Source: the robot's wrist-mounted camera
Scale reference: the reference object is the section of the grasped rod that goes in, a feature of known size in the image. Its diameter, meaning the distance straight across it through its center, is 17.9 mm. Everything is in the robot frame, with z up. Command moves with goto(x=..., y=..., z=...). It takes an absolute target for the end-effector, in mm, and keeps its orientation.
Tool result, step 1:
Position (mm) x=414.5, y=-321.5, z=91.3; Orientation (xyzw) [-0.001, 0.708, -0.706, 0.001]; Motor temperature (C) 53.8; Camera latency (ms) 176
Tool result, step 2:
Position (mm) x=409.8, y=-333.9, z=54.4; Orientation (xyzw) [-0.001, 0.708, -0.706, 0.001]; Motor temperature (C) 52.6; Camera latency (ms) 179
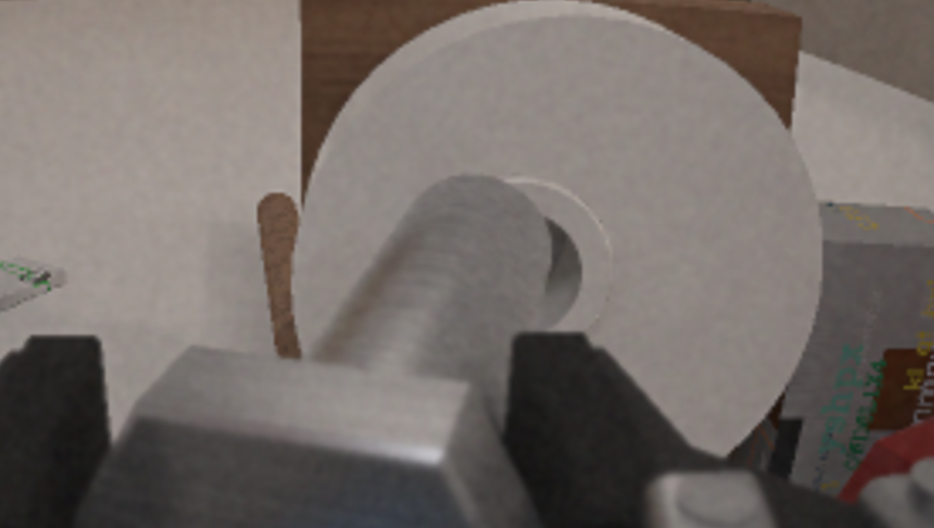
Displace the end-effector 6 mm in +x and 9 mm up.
goto(x=415.8, y=-333.9, z=63.4)
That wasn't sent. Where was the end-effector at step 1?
x=414.5, y=-321.5, z=91.3
